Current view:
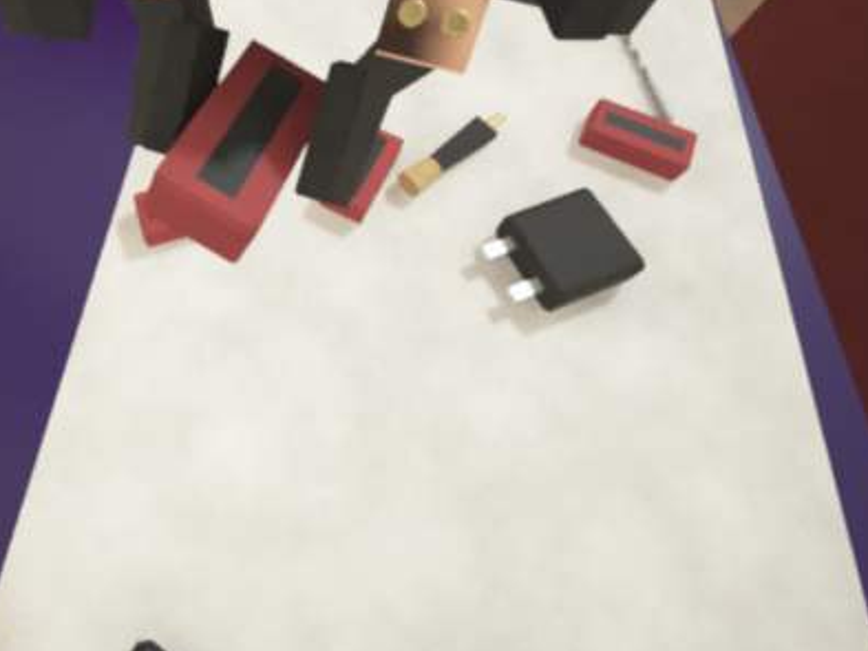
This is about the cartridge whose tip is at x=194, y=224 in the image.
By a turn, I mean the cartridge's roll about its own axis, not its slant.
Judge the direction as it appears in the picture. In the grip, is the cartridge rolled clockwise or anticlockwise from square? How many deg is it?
14.5° clockwise
